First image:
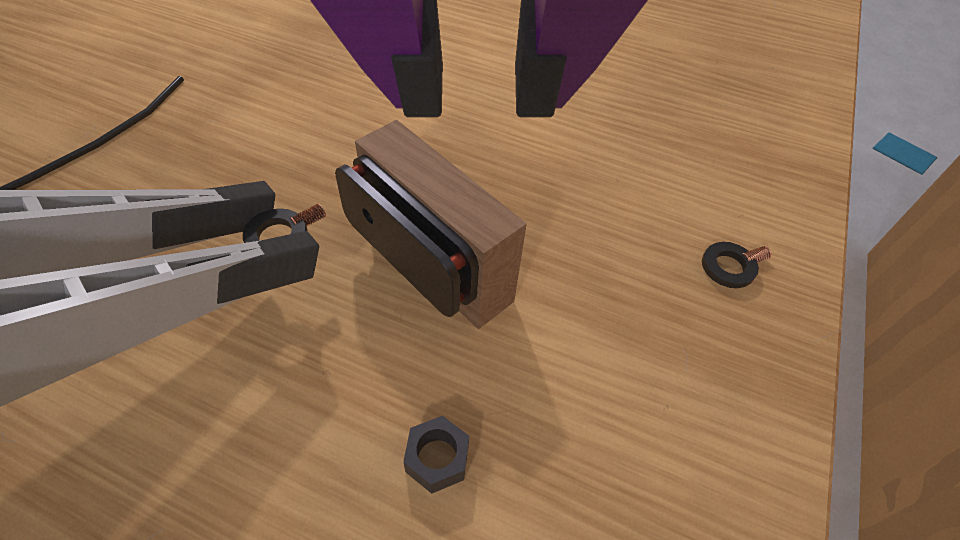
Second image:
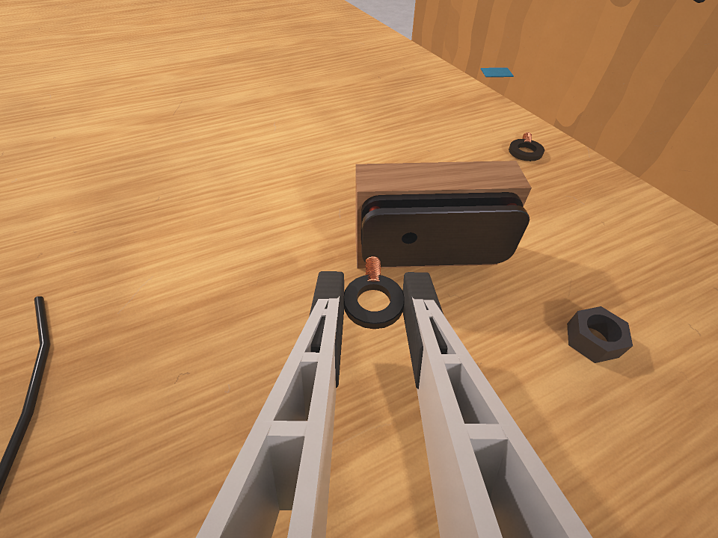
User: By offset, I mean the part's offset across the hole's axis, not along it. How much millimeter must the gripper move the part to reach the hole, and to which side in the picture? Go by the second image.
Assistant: 15.8 mm to the right
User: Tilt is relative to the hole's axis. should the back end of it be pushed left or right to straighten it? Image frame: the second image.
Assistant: right
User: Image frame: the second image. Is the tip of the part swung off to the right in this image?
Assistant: Yes.
